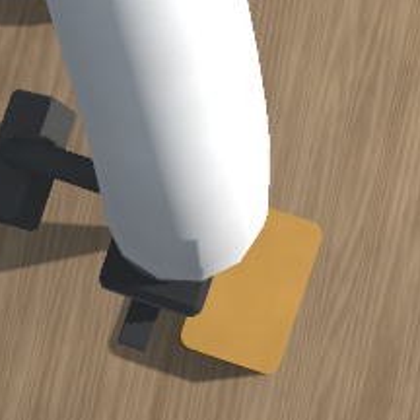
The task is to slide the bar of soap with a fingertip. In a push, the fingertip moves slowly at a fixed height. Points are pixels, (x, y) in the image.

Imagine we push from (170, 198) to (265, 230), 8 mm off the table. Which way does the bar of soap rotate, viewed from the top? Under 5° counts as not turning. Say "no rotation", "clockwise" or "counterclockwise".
clockwise
